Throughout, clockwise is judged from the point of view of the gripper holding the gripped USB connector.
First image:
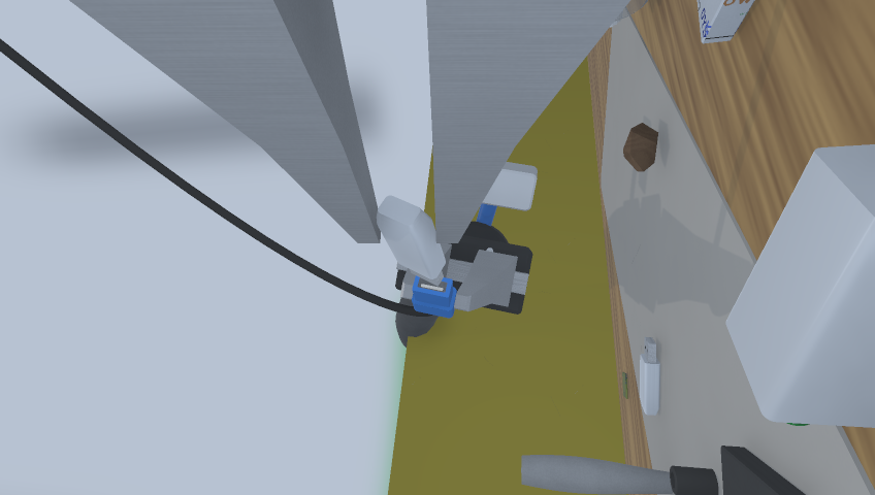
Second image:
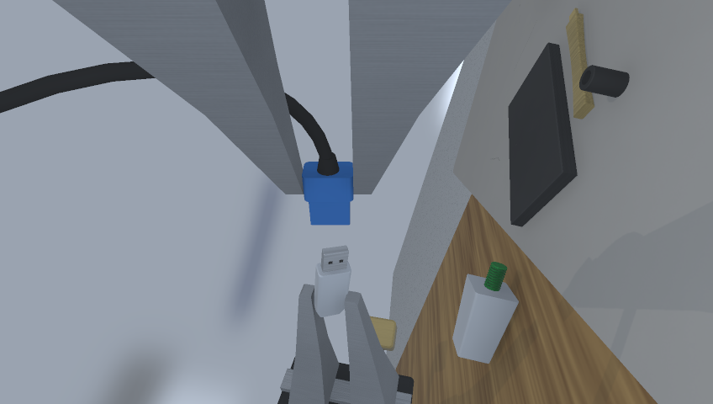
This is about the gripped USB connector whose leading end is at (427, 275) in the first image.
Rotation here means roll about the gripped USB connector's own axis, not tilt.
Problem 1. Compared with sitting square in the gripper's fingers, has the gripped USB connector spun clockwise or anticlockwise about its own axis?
Clockwise

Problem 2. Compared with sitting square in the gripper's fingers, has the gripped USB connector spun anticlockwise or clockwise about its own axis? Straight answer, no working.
Clockwise

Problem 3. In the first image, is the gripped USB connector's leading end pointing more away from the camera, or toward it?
Away
